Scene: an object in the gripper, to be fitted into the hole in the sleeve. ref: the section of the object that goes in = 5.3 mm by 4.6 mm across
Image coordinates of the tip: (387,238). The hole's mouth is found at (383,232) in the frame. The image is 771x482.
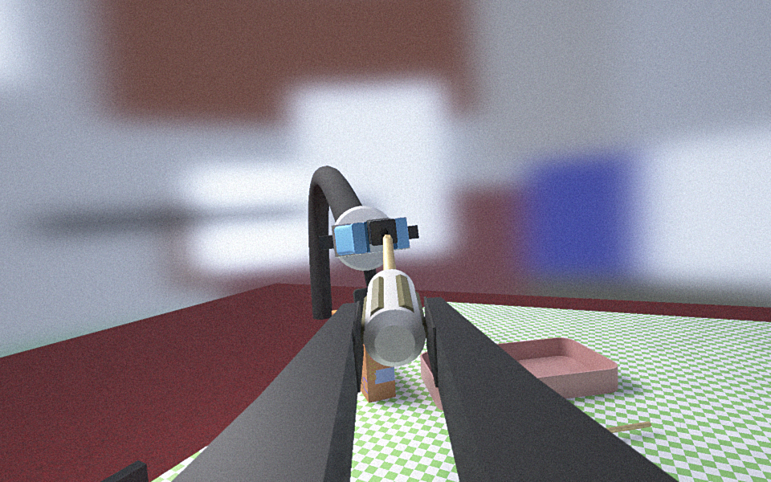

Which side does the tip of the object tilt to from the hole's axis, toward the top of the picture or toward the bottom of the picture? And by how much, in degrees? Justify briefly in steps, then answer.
Tip at (387,238)
50 mm back along its center line: (389,263)
If it were straight, that would be at (403,247)
The difference has a component of 16.3 px toward the bottom of the picture
At about 2.29 px/mm, that's 16.3 / 2.29 = 7.1 mm
Its rear end leans asin(7.1 / 50) = 8° that way, so its tip points toward the top of the picture
Answer: 8 deg up
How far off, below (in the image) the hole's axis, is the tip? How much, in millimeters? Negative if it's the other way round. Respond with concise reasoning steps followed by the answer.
Tip at (387,238), hole at (383,232)
Gap along the axis ≈ 22.7 mm
Pushed straight in, it lands at (382,235)
Its miss has a component of 3.3 px toward the bottom of the picture
Scale that way ≈ 1.62 px/mm
Offset = 3.3 / 1.62 = 2.0 mm
Answer: 2.0
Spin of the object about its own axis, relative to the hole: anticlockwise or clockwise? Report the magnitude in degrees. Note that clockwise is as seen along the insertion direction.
Hard to tell from this view: somewhere between 12 deg clockwise and 16 deg anticlockwise. A closer look or another angle would help.
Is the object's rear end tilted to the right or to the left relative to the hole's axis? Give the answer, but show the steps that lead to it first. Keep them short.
Tip at (387,238)
50 mm back along its center line: (389,263)
If it were straight, that would be at (403,247)
The difference has a component of 13.7 px to the left
At about 2.27 px/mm, that's 13.7 / 2.27 = 6.0 mm
Its rear end leans asin(6.0 / 50) = 7° that way, so its tip points to the right
Answer: left
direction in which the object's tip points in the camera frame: [-0.01, -0.23, 0.97]
